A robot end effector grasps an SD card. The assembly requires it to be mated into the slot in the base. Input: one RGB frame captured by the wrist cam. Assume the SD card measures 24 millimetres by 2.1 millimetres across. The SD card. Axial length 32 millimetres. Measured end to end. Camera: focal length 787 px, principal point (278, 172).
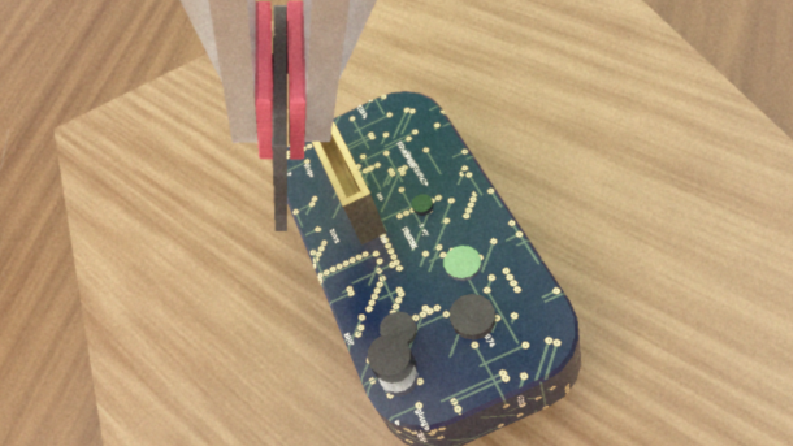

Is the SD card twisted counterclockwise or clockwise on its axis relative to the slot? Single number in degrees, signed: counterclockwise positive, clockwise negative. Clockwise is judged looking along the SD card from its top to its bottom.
-20
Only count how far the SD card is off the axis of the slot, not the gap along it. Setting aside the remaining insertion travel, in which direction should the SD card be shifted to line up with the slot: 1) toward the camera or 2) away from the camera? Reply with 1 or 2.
2
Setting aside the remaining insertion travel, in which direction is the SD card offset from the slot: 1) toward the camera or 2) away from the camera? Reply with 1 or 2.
1
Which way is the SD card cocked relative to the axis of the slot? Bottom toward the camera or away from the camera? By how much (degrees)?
17° away
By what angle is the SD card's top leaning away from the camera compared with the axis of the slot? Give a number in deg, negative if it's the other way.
-17
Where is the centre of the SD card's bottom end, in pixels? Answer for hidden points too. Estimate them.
(281, 169)
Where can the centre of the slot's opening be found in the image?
(331, 148)
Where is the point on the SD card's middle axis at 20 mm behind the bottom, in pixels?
(280, 114)
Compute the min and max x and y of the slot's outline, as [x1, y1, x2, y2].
[303, 103, 361, 198]
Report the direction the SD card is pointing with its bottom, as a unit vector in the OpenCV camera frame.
[0.01, 0.43, 0.90]
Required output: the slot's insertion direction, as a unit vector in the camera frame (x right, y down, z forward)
[0.32, 0.57, 0.75]
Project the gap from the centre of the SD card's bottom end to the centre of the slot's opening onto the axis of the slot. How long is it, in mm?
7 mm
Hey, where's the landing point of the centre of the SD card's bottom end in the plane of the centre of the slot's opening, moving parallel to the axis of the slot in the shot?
(293, 191)
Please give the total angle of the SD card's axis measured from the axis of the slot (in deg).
22
